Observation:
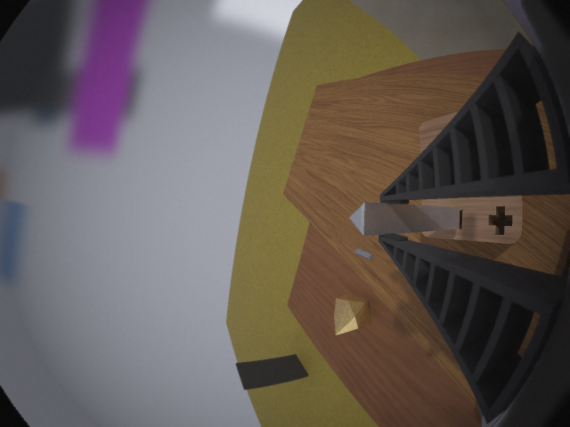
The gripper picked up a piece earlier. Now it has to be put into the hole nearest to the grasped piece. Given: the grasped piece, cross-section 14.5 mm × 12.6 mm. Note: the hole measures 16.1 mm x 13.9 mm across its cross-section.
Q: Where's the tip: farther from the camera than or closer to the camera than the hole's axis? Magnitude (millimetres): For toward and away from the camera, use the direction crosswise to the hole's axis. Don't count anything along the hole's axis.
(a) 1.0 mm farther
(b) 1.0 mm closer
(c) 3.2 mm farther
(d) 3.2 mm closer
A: d
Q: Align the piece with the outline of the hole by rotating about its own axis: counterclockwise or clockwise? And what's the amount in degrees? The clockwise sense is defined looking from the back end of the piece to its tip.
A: 2.1 degrees counterclockwise
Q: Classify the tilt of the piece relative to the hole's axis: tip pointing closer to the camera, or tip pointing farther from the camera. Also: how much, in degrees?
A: 8.8 degrees closer
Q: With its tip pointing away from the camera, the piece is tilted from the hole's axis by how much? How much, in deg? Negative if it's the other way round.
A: -8.8
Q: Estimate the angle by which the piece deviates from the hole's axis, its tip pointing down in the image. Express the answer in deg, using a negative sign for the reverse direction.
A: -8.8
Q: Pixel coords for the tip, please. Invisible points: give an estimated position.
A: (455, 218)
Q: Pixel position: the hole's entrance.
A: (456, 219)
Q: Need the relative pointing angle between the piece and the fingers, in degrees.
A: 74.2
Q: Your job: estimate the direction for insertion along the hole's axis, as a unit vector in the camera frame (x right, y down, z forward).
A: [0.90, 0.12, 0.43]
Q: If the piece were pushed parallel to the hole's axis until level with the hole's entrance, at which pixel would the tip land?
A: (460, 219)
